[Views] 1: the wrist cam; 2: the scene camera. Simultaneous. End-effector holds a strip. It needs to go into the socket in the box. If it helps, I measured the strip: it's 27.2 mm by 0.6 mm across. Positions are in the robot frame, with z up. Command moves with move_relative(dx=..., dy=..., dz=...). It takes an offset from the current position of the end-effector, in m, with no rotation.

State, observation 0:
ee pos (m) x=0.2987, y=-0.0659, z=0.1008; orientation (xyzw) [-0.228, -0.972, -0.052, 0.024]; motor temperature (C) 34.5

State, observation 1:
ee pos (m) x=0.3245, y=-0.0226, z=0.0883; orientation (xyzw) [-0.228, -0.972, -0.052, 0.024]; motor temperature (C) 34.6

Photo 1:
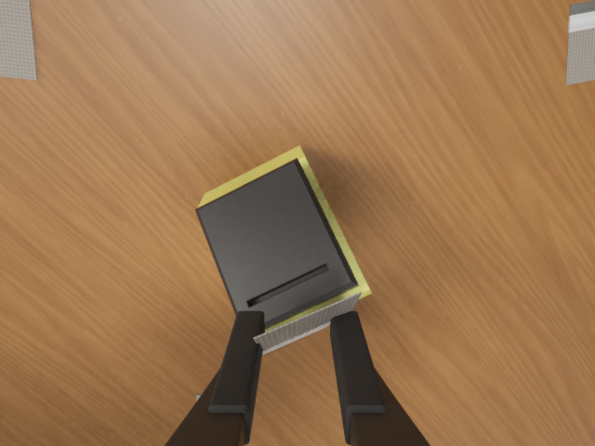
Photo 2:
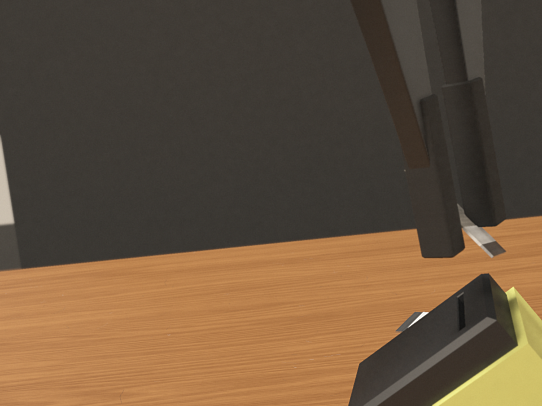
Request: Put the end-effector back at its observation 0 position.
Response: move_relative(dx=-0.0258, dy=-0.0433, dz=0.0125)

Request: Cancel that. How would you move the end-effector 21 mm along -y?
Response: move_relative(dx=0.0000, dy=-0.0210, dz=0.0000)
